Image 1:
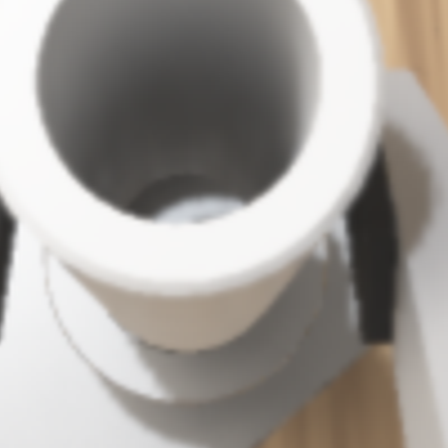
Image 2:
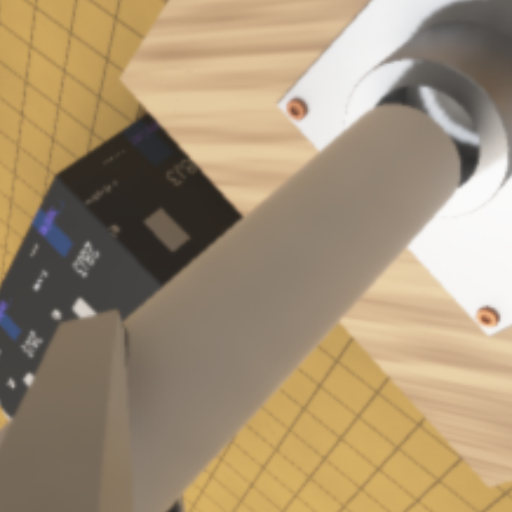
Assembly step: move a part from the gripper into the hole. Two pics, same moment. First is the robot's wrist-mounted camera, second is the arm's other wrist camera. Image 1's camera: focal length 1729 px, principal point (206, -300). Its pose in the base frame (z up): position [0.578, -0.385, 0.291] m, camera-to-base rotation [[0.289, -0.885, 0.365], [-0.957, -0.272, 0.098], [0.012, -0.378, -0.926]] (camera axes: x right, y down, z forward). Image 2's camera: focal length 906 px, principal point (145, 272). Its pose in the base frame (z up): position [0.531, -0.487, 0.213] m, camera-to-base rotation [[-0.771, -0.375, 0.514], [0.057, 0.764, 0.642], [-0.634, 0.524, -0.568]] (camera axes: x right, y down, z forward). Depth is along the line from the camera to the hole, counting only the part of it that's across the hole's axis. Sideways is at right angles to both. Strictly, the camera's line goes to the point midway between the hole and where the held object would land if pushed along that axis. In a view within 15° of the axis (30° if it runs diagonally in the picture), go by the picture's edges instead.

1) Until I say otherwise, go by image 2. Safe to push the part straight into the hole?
Yes. It's lined up and straight, so push it straight in.
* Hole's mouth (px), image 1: (186, 250)
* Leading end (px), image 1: (186, 244)
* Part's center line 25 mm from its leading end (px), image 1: (185, 226)
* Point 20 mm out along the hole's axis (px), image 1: (186, 237)
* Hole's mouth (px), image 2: (421, 141)
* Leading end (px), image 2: (402, 160)
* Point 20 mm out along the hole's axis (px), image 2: (376, 184)
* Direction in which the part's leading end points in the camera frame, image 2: [0.63, -0.53, 0.57]
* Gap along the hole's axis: 9.0 mm
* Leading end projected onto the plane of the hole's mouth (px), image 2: (421, 141)
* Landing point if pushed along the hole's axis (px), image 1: (186, 250)
